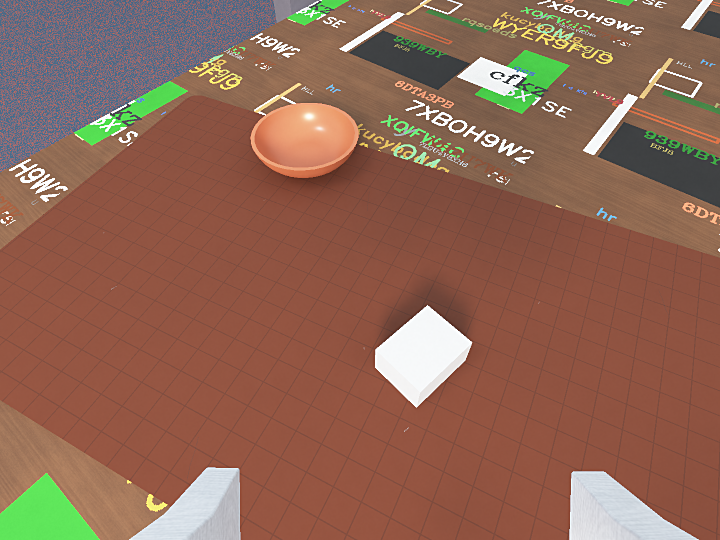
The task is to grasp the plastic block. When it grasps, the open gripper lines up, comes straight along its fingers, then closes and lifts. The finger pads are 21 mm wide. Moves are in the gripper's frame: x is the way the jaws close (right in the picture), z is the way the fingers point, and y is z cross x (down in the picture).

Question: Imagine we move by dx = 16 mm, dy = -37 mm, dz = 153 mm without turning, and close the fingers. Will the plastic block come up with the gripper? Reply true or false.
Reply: false

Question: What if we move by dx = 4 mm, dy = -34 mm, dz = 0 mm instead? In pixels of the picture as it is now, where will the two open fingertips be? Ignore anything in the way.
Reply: (256, 376) and (591, 378)

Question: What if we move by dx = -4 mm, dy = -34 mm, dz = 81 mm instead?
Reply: (282, 321) and (479, 322)

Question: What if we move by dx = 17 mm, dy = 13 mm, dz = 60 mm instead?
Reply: (327, 453) and (545, 455)
